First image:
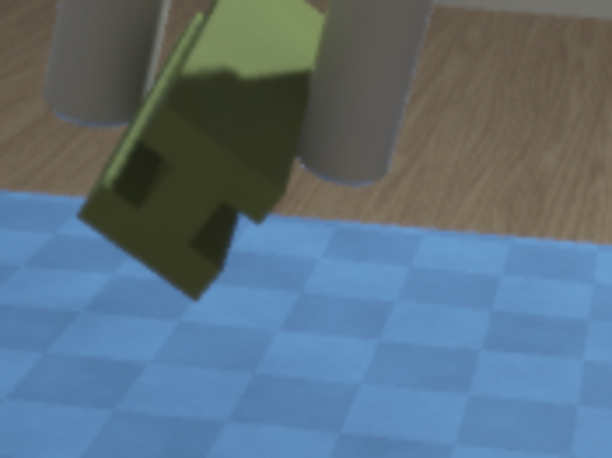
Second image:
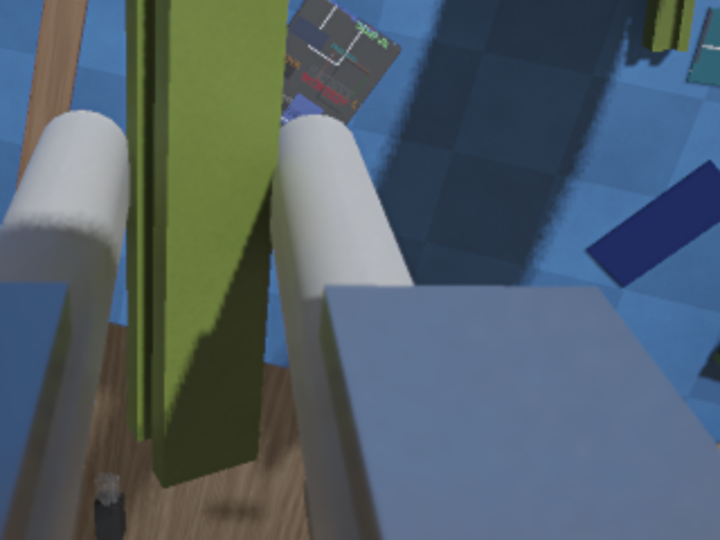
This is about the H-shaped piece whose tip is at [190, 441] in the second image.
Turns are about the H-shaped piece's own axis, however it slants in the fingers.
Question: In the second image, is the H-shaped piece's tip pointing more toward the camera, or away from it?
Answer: away
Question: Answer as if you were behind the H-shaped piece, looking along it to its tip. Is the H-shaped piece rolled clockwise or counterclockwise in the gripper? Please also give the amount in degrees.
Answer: counterclockwise, 24.4°
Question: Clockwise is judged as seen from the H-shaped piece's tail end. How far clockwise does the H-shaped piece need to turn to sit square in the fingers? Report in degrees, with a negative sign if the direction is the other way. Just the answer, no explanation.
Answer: 24.4
